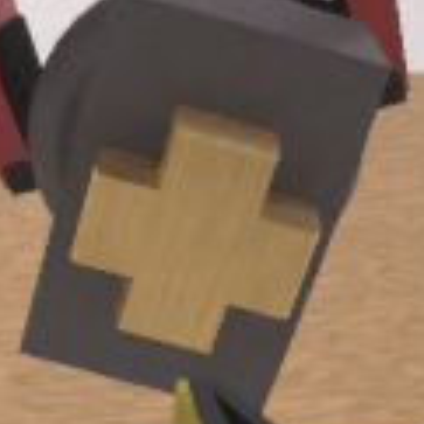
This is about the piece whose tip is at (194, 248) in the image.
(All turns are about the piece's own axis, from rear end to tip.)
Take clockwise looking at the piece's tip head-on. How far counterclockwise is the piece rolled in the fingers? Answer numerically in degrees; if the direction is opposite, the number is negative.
-32

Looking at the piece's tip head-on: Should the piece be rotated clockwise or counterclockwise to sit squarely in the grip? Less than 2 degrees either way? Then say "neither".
Counterclockwise

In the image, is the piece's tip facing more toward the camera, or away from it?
Toward

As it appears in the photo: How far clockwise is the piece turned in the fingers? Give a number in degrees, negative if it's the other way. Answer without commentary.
32
